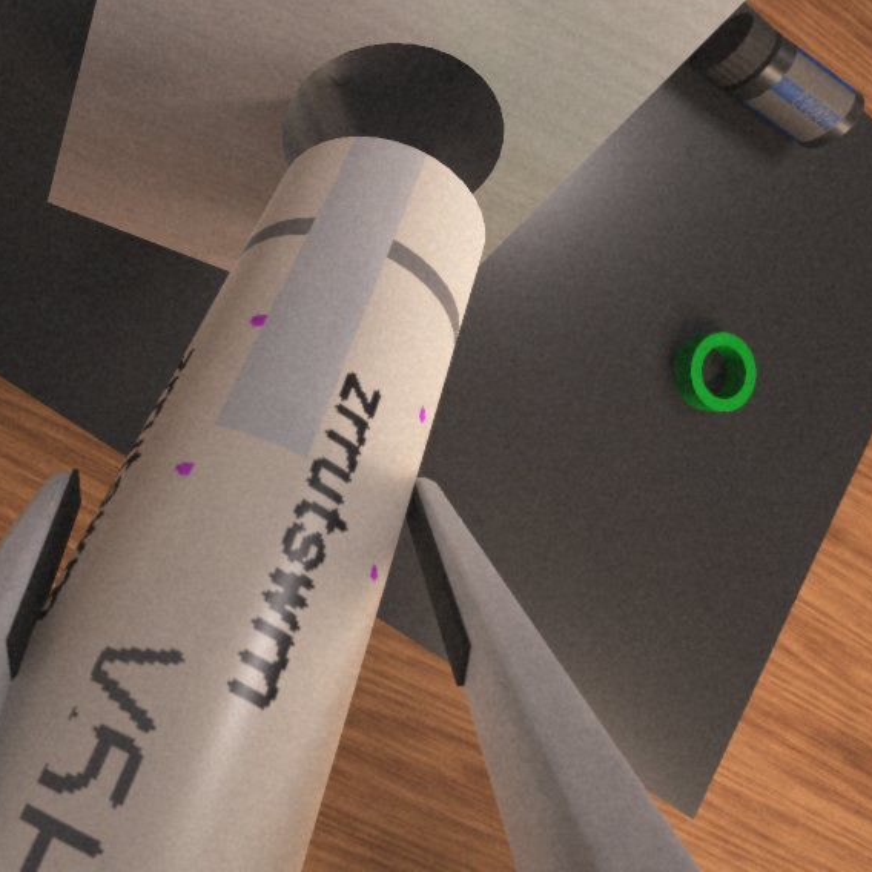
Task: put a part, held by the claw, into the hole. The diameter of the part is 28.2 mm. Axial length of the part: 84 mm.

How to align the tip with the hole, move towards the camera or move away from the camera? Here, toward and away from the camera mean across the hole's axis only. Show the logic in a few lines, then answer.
Tip at [377, 223], hole at [390, 142]
Gap along the axis ≈ 10.7 mm
Pushed straight in, it lands at [381, 172]
Its miss has a component of 29.7 px away from the camera
Scale that way ≈ 5.7 px/mm
Offset = 29.7 / 5.7 = 5.2 mm
So: Towards
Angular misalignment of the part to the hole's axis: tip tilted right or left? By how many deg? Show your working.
Tip at [377, 223]
50 mm back along its center line: [231, 571]
If it were straight, that would be at [353, 598]
The difference has a component of 125.5 px left
At about 10.63 px/mm, that's 125.5 / 10.63 = 11.8 mm
Its rear end leans asin(11.8 / 50) = 14° that way, so its tip points right
So: Right, 14 deg
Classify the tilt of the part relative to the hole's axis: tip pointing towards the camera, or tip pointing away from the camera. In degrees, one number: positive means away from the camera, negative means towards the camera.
-1
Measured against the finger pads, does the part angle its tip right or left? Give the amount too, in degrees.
Right, 22 deg
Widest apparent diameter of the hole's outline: 222 px
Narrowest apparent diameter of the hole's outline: 178 px
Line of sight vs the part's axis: 46 deg
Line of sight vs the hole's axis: 37 deg
